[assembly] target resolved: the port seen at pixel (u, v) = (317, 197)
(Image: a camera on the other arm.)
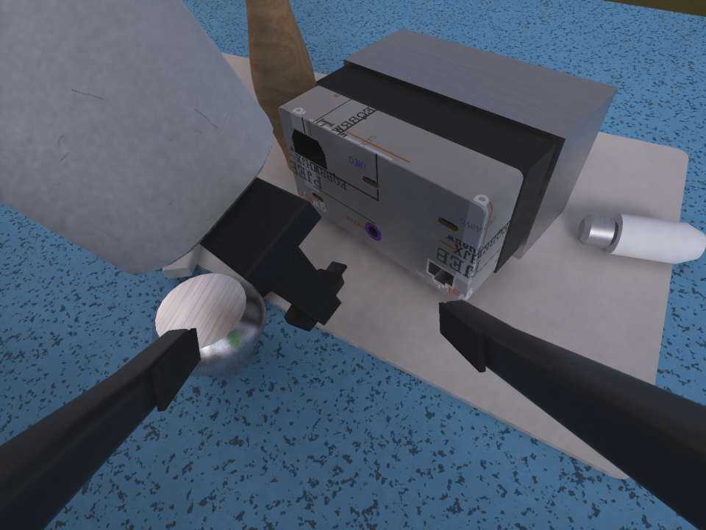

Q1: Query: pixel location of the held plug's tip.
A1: [339, 264]
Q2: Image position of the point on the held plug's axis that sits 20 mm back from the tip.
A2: [315, 297]
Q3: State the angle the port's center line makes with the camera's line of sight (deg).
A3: 64
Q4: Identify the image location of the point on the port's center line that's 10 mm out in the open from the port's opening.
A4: [303, 207]
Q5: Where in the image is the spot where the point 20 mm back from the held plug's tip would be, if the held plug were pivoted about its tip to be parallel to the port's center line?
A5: [306, 292]
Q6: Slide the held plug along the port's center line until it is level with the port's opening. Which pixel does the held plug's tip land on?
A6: [375, 234]
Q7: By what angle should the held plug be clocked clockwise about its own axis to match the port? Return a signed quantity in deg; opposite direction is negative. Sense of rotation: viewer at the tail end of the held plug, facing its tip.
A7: +10
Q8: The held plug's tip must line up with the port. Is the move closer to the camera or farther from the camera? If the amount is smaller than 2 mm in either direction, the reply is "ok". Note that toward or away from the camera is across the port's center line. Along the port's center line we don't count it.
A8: farther
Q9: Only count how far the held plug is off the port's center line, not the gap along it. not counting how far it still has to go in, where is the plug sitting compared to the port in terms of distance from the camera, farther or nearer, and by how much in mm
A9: nearer, 24 mm
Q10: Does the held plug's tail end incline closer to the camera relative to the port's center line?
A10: yes
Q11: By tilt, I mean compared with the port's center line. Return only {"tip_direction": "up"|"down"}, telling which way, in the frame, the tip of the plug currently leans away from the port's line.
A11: {"tip_direction": "up"}
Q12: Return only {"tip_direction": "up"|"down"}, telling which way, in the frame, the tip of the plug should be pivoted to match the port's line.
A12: {"tip_direction": "down"}
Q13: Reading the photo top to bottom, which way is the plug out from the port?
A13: Toward the bottom
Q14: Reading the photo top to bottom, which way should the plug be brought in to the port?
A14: Toward the top
